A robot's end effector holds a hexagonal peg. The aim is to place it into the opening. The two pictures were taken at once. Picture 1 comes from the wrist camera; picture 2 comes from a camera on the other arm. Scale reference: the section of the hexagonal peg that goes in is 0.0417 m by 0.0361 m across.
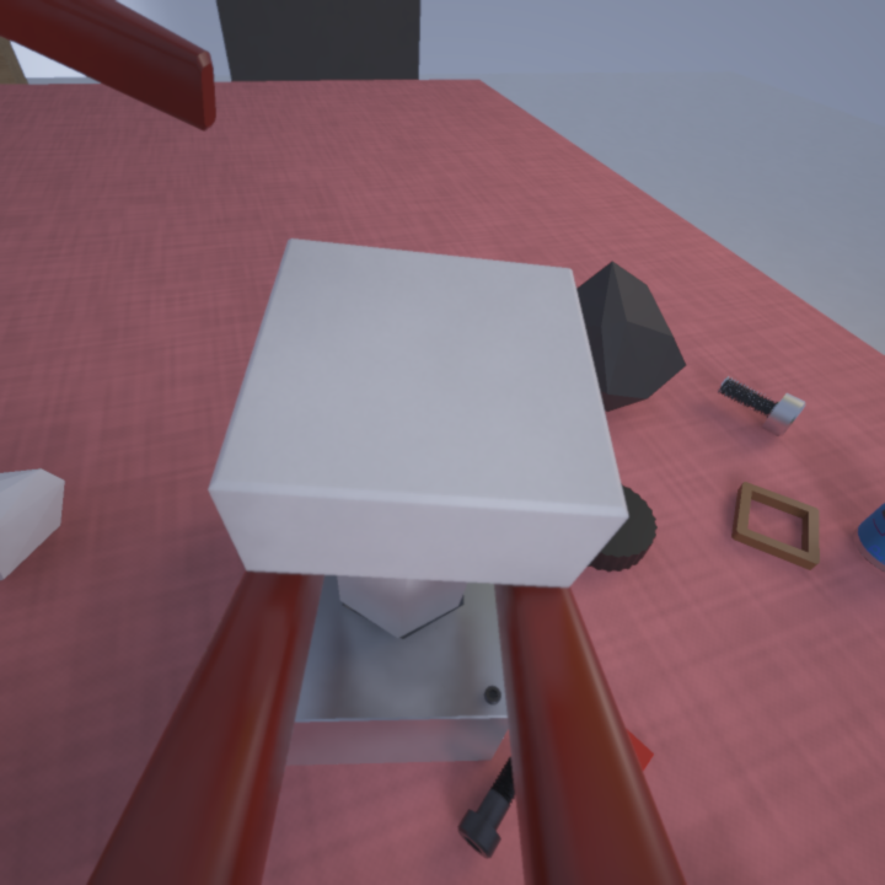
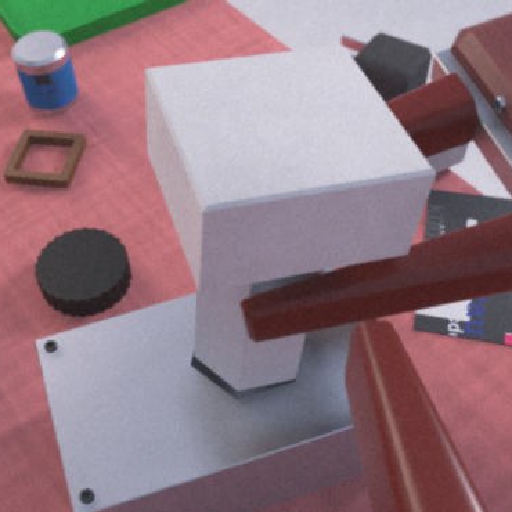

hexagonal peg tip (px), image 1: (401, 571)
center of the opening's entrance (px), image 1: (404, 573)
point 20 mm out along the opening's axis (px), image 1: (404, 539)
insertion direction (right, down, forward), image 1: [-0.06, 0.68, 0.73]
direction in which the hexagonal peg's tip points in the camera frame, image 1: [-0.11, 0.58, 0.80]
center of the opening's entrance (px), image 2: (248, 347)
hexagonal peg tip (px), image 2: (250, 344)
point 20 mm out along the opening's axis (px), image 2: (246, 315)
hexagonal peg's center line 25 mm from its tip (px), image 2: (257, 297)
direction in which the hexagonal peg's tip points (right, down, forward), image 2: [-0.04, 0.62, 0.78]
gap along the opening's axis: 2.7 mm
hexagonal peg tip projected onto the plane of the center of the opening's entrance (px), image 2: (250, 348)
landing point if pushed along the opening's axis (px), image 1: (401, 575)

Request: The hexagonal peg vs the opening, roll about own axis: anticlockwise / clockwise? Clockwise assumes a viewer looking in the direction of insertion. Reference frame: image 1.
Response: clockwise

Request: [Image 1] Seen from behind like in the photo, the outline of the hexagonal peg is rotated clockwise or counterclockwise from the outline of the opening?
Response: clockwise

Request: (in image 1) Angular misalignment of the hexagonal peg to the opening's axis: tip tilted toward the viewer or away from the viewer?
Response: away

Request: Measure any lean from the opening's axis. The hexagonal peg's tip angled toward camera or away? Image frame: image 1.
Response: away

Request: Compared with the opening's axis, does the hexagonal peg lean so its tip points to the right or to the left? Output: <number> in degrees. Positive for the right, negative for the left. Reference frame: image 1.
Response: -3

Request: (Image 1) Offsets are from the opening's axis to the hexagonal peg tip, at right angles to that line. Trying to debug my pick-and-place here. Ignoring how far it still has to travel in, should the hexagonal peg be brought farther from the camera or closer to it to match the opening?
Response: Farther

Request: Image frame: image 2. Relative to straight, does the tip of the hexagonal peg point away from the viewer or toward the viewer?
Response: toward

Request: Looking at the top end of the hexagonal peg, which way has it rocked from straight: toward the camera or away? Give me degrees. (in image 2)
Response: Away from the camera, 5°

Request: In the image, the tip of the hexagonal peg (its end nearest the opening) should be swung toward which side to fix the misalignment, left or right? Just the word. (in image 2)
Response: right

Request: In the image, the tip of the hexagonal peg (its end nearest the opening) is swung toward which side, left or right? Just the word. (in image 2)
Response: left
